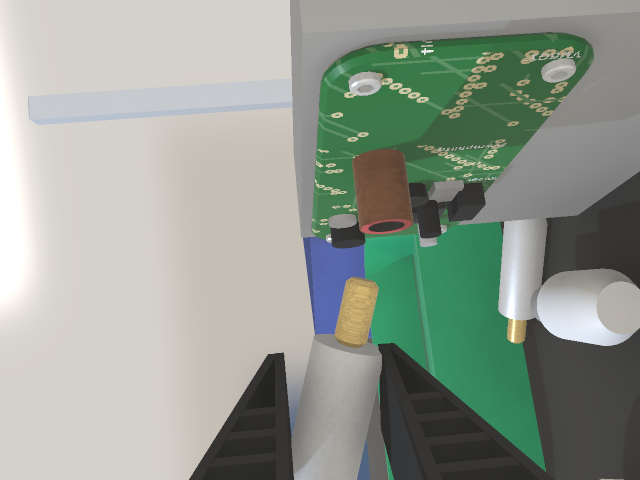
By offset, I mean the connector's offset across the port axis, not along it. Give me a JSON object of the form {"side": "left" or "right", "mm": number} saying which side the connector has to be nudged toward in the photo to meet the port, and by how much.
{"side": "right", "mm": 5}

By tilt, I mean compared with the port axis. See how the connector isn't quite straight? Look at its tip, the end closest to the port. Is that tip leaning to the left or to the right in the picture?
Right

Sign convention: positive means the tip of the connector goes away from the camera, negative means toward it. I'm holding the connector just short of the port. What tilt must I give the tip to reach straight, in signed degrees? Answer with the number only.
17

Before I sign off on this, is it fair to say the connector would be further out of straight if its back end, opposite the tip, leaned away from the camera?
Yes

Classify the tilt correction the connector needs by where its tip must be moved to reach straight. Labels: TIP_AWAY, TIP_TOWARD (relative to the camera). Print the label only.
TIP_AWAY
